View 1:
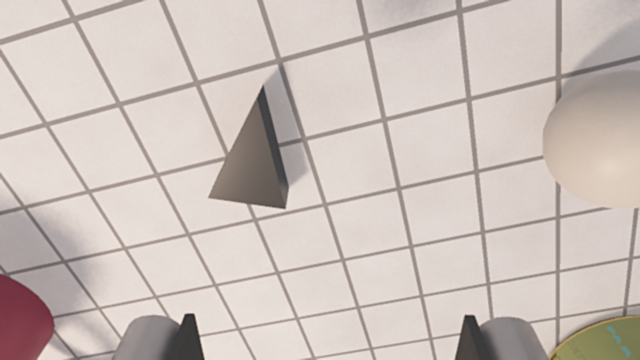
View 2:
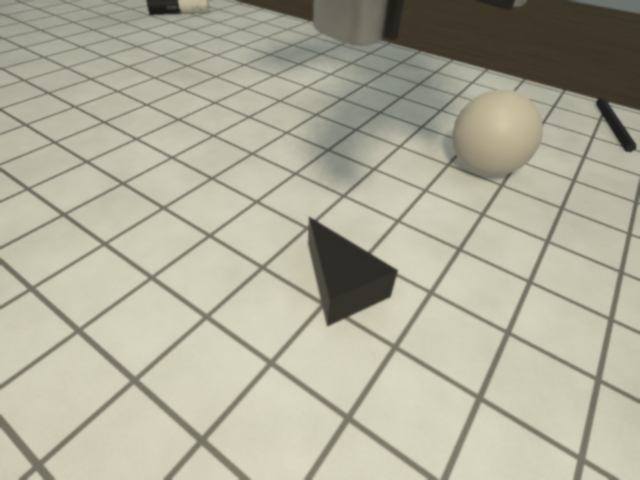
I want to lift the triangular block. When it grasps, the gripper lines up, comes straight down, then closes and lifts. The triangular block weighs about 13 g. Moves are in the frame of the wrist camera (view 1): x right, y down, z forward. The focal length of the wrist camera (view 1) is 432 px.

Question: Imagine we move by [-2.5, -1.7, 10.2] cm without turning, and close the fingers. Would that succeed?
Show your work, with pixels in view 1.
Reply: Open fingertips: [207, 223] and [329, 223]
Their height above the table: 1.1 cm
Way in: clear.
Between the pads: nothing. They close 0.2 cm to the side of it.
Answer: No

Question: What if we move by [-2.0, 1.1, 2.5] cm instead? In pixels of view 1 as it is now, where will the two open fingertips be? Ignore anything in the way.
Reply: [157, 349] and [356, 350]

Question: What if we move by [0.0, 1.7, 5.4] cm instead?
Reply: [245, 335] and [406, 336]
